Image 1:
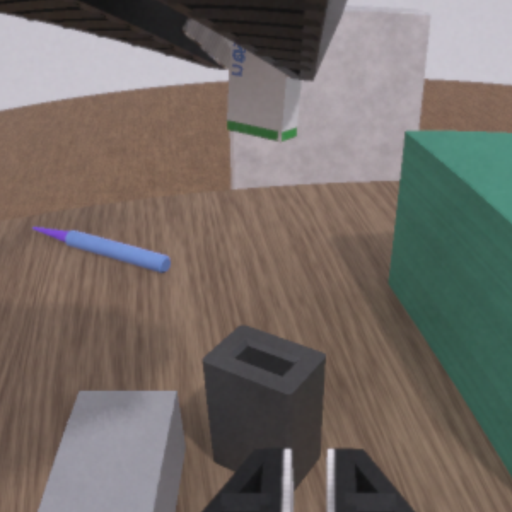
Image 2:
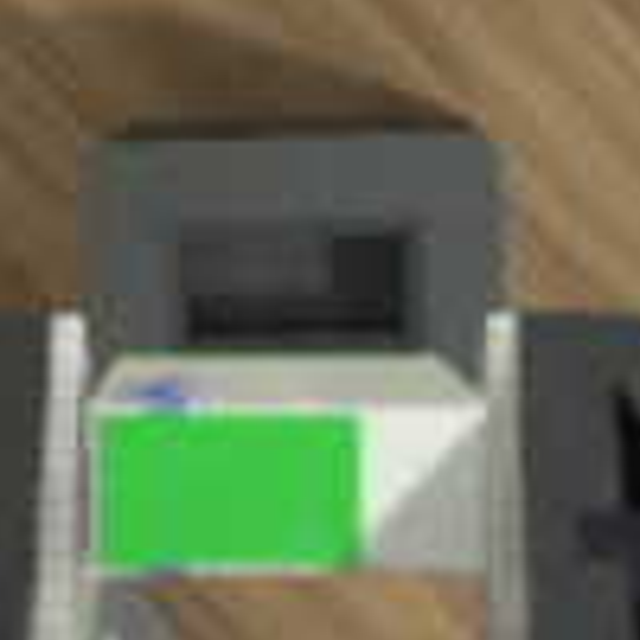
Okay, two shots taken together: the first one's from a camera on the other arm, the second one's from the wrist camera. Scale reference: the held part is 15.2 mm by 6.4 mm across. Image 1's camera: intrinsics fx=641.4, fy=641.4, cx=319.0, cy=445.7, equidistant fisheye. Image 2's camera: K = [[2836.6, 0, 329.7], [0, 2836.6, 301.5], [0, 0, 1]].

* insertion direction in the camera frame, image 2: [0.00, -0.10, 0.99]
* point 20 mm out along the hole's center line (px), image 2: [289, 317]
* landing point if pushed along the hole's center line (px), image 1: [264, 357]
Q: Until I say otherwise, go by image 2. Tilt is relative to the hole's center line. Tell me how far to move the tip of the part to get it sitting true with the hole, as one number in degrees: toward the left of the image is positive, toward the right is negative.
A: -2°
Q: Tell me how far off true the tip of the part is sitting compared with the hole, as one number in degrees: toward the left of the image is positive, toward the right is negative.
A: 2°
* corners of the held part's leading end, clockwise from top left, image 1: [226, 130], [242, 125], [296, 137], [281, 142]
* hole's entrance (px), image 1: [264, 357]
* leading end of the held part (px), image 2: [277, 420]
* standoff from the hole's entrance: 66 mm
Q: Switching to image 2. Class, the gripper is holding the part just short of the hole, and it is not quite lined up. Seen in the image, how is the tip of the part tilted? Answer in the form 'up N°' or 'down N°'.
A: down 3°
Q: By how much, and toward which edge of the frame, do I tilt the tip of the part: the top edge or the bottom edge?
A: 3° toward the top edge
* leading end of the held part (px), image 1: [261, 133]
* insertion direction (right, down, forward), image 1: [-0.04, 0.70, 0.71]
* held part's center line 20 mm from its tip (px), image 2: [284, 460]
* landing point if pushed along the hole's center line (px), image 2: [294, 287]
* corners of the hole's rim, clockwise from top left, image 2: [180, 240], [404, 233], [407, 333], [183, 340]
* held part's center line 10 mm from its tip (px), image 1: [263, 92]
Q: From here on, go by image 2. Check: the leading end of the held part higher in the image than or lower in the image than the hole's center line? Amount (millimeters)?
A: 0 mm
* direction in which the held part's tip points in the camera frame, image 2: [-0.03, -0.04, 1.00]
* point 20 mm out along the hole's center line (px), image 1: [262, 298]
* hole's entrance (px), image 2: [293, 287]
